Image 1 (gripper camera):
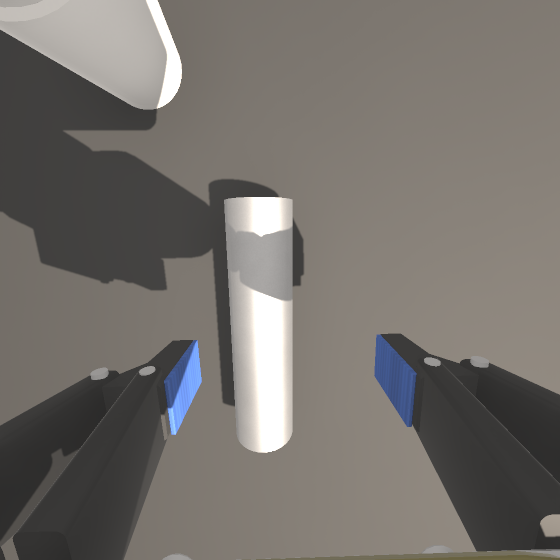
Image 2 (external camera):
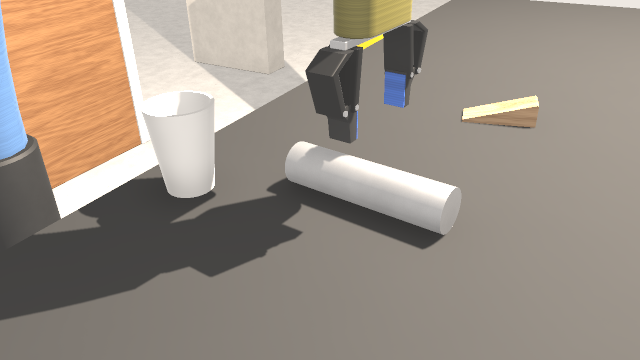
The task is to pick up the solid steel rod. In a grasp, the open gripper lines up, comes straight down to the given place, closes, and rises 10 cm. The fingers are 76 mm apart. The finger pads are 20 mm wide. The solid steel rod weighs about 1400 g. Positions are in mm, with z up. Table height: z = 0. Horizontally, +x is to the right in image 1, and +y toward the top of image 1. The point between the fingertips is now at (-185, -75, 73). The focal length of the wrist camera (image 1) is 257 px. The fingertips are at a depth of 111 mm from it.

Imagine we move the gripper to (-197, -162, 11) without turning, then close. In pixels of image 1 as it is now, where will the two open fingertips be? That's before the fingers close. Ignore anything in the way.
(216, 423) and (318, 420)

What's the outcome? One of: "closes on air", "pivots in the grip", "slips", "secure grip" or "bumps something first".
pivots in the grip

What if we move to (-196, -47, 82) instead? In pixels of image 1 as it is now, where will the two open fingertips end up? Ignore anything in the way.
(157, 303) and (360, 297)

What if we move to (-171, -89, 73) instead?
(234, 387) and (405, 382)
